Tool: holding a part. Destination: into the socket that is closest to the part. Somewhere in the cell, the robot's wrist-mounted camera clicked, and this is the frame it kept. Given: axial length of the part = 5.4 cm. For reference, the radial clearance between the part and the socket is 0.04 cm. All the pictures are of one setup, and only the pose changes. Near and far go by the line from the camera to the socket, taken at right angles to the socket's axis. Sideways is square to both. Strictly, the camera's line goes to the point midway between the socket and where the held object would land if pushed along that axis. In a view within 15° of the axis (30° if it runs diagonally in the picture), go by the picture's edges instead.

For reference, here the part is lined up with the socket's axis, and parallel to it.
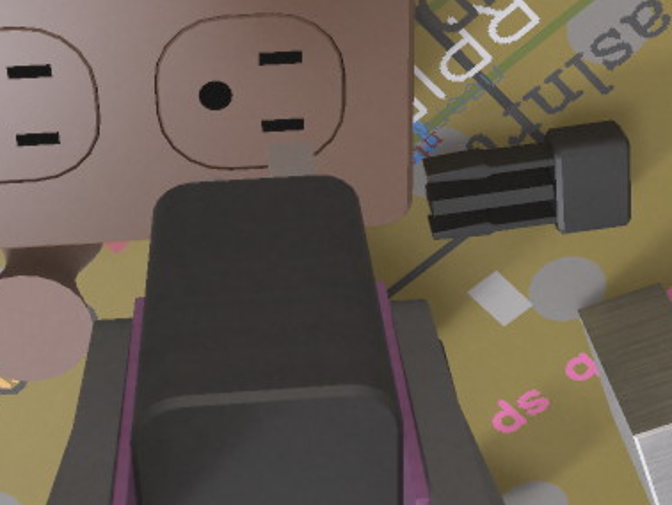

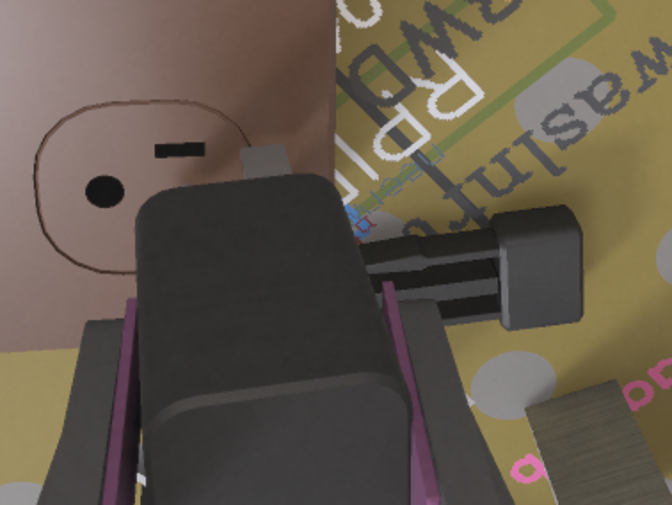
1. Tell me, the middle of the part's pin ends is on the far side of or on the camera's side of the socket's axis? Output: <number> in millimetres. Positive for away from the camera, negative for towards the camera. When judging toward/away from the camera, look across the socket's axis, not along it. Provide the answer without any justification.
-0.8
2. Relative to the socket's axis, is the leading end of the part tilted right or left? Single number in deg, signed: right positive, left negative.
-5
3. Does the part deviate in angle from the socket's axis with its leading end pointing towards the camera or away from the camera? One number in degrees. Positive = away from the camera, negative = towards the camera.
1
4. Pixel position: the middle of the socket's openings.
(146, 189)

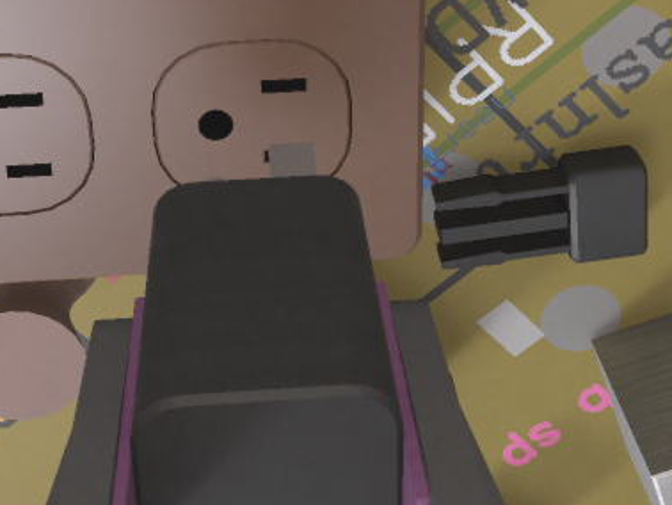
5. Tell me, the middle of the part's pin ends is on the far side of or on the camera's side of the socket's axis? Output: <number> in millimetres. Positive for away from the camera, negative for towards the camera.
0.0
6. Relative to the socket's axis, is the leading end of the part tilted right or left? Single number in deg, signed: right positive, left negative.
0
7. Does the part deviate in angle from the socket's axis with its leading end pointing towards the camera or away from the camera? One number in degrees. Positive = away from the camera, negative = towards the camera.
0
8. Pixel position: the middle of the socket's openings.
(252, 123)

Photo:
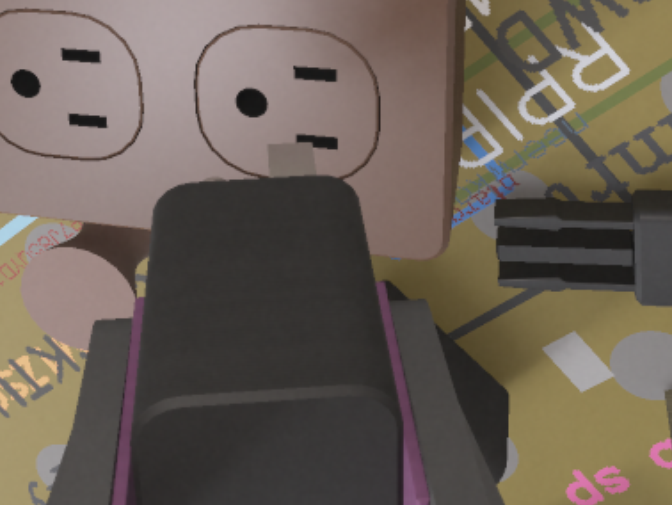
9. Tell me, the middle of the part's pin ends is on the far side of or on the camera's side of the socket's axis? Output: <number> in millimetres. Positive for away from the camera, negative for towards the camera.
-2.2
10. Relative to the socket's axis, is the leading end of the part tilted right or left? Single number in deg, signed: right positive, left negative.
-15
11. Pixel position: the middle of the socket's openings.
(285, 105)

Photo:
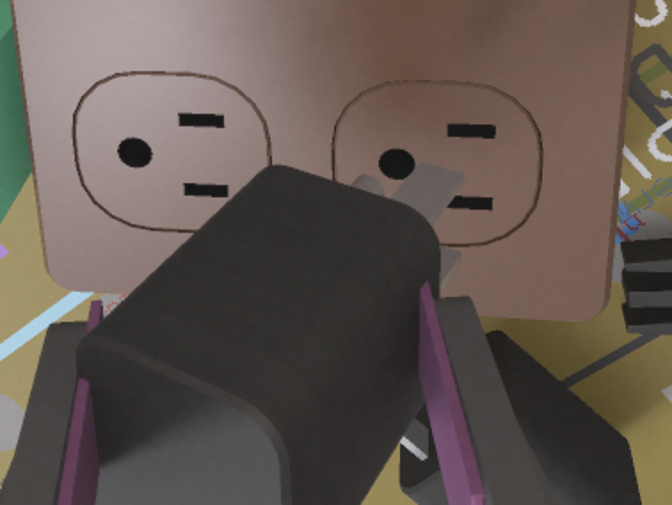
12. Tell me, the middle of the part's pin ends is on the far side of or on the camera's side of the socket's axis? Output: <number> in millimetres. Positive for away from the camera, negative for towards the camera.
-3.3
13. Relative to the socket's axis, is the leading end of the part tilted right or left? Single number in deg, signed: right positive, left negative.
24
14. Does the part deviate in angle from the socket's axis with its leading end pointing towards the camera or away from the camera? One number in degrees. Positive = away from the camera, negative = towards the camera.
0
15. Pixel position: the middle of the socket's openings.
(435, 165)

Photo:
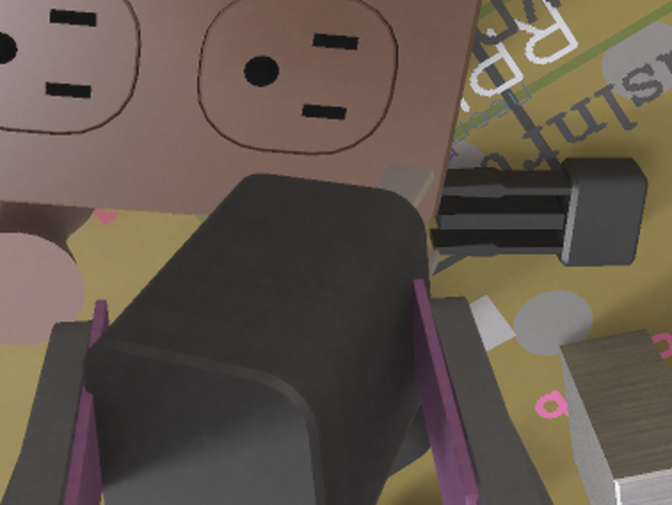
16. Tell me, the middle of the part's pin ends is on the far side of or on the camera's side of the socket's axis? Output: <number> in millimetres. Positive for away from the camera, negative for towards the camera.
9.9
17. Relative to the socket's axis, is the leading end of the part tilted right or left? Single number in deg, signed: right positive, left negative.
26
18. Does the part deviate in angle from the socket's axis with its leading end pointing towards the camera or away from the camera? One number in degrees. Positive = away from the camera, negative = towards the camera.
8
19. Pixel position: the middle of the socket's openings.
(298, 74)

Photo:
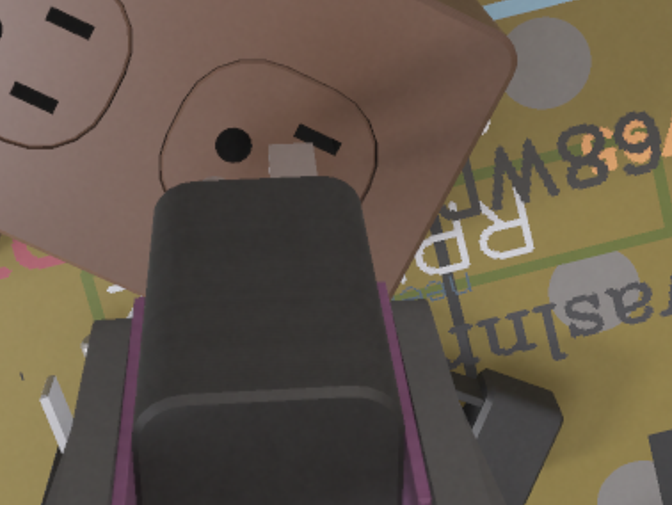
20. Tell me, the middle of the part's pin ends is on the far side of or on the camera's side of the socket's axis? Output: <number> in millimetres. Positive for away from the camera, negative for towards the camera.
0.3
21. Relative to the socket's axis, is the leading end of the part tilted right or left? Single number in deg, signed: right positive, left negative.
-2
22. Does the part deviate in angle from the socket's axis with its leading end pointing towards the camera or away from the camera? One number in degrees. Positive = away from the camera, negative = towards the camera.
-11
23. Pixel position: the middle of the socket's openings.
(268, 161)

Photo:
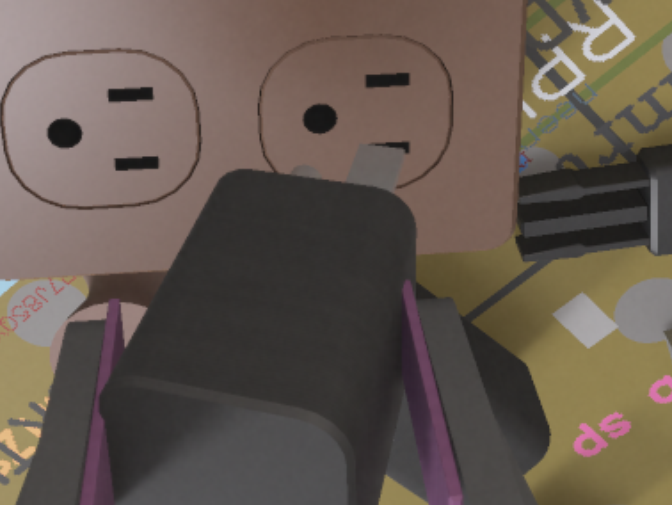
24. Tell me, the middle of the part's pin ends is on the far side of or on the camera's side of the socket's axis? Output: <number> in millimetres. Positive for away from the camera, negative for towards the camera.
-3.0
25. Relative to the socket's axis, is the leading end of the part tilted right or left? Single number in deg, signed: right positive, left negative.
19
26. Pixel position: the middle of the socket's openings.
(356, 116)
